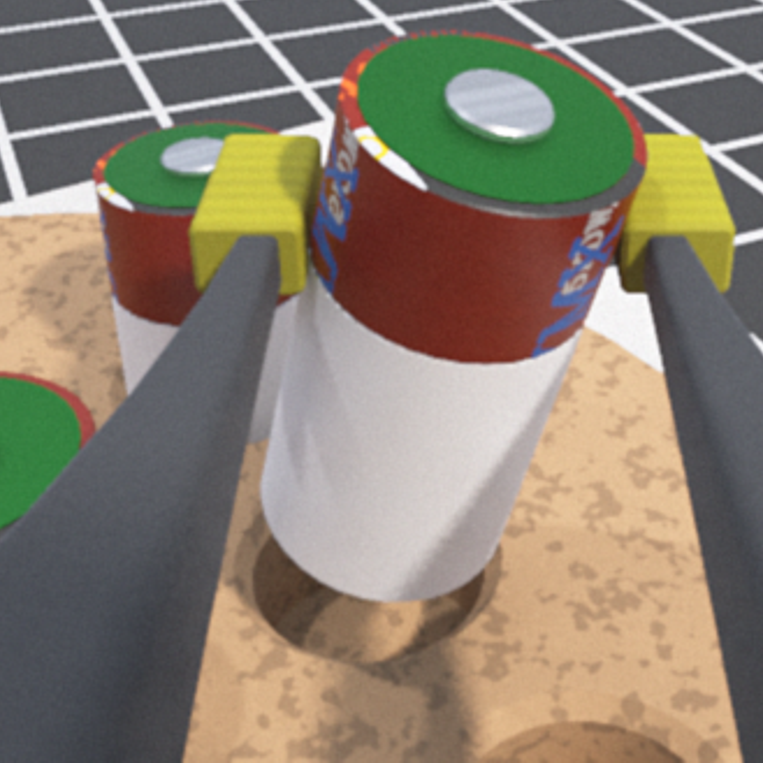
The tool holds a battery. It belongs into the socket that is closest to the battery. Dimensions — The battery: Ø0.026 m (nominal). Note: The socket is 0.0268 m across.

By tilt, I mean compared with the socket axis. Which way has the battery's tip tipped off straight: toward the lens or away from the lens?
Away from the lens, by 10°.

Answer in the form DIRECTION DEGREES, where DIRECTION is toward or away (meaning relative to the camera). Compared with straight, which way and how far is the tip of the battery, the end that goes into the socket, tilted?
away 10

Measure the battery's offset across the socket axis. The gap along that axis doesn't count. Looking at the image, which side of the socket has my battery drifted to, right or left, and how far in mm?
Right, 1.9 mm

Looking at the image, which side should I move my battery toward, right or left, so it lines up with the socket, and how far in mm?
Left, 1.9 mm

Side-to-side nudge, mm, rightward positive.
-1.9 mm

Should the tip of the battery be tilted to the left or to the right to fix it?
The tip should be tilted to the right.

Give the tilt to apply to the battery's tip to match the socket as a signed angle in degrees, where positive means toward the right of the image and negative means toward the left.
+12°

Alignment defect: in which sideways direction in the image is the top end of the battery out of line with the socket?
Right

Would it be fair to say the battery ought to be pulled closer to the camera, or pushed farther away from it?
pushed
